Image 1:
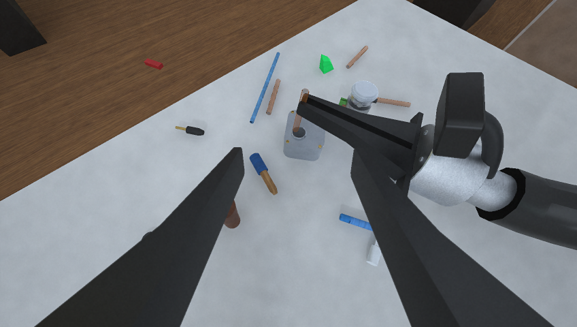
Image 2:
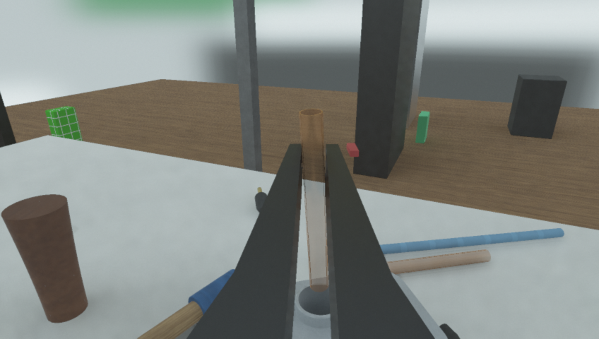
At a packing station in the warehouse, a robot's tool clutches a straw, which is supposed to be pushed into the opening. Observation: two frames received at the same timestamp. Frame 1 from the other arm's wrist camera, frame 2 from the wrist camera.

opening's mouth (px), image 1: (299, 132)
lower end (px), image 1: (295, 129)
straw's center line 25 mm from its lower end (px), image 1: (298, 118)
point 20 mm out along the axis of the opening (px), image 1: (300, 122)
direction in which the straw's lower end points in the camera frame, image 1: [-0.11, 0.38, 0.92]
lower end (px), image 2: (319, 285)
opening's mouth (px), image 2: (319, 299)
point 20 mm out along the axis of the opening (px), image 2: (320, 257)
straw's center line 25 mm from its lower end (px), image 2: (316, 235)
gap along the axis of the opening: 2.4 mm
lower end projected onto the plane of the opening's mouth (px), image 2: (319, 289)
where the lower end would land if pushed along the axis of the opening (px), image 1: (295, 130)

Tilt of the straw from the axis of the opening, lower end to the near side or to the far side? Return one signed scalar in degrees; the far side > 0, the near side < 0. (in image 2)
4

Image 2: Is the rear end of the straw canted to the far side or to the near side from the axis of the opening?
near side

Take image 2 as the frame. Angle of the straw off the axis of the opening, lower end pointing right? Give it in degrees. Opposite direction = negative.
3

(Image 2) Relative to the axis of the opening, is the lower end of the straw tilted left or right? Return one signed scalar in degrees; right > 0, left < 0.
3

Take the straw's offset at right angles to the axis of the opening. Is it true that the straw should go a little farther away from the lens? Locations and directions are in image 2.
No

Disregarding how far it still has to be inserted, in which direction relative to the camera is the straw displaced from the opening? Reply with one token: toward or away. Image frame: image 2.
away

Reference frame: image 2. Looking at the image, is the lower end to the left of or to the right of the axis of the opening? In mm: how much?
left, 0.4 mm

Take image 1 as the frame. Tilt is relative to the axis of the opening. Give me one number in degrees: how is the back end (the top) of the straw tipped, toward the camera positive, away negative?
+4°

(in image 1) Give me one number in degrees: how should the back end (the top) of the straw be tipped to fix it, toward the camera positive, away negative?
-4°

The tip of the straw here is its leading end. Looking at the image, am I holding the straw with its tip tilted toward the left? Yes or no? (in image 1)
Yes

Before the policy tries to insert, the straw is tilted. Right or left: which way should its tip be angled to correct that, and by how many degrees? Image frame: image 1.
Right, 3 degrees

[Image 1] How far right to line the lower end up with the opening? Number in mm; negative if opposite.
5.3

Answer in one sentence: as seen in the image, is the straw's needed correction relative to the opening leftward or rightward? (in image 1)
Its needed correction is rightward.
